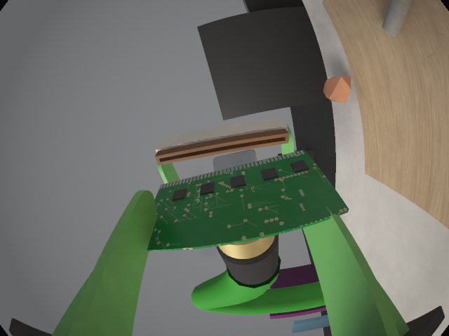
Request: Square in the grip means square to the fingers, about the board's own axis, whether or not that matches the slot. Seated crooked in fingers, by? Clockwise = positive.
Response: -16°

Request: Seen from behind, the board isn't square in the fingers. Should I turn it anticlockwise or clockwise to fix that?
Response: clockwise

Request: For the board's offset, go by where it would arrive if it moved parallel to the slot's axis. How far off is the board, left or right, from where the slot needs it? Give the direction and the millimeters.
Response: 4.4 mm right

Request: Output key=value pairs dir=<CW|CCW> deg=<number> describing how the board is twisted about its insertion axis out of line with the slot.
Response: dir=CCW deg=6

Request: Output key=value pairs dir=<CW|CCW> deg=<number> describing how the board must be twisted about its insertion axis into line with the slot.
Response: dir=CW deg=6

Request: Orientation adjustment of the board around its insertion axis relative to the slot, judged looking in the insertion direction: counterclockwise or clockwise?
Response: clockwise

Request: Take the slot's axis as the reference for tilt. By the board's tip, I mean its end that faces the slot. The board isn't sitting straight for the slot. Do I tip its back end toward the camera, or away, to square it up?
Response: Away
